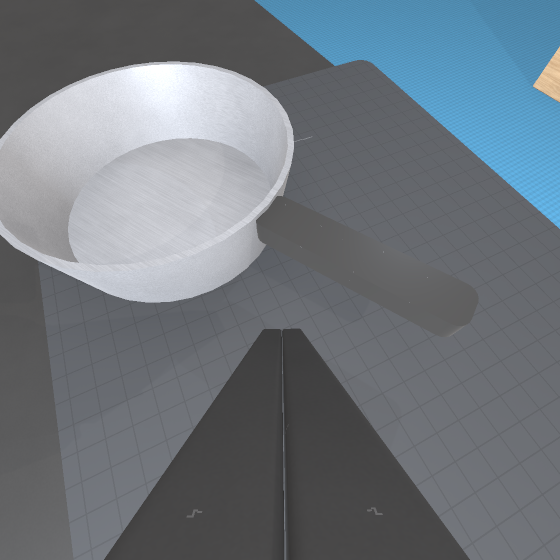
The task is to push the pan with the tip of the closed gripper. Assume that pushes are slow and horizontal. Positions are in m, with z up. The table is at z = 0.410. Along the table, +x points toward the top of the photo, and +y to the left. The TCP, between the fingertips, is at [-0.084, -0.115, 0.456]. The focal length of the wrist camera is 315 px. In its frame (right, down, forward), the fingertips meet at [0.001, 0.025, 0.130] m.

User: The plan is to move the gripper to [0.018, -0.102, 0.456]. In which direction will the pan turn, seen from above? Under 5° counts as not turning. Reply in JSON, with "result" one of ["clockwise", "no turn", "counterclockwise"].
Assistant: {"result": "counterclockwise"}

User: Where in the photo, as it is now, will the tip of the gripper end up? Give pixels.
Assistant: [259, 165]

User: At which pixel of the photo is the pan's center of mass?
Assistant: [172, 192]
